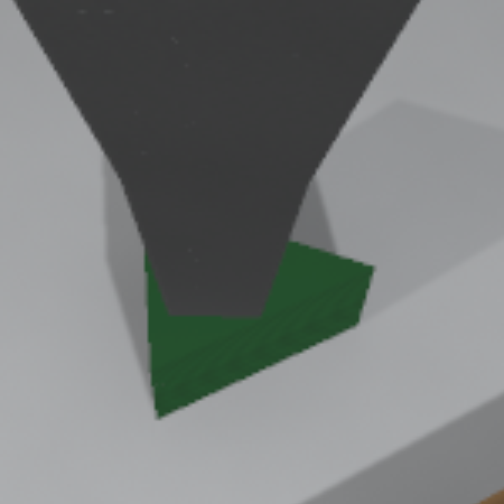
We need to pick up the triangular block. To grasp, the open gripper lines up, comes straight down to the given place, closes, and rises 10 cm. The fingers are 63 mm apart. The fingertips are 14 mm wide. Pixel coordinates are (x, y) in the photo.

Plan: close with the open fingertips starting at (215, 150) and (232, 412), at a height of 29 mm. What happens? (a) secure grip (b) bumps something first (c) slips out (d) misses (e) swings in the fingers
a
